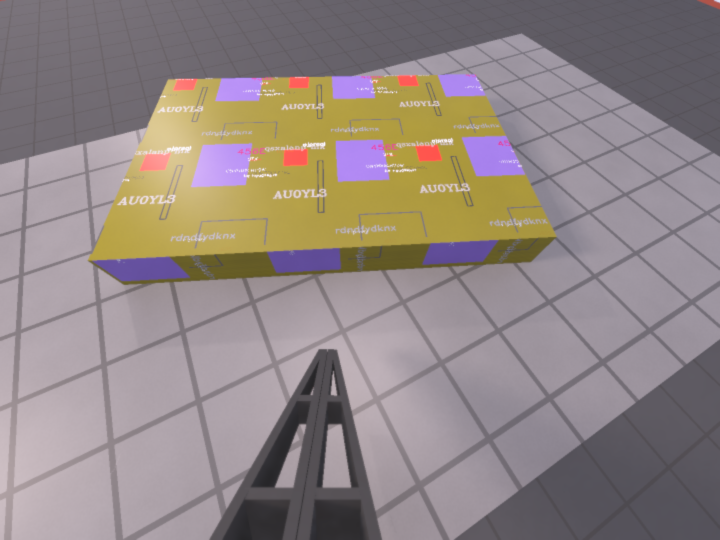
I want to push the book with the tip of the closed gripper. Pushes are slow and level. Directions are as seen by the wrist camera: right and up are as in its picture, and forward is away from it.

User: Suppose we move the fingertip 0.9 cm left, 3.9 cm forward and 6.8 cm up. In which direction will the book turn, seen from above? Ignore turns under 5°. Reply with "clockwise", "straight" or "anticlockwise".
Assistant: straight

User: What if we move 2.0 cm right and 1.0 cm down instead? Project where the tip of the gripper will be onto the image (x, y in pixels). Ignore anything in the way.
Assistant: (377, 378)

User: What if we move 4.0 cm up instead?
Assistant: (328, 252)
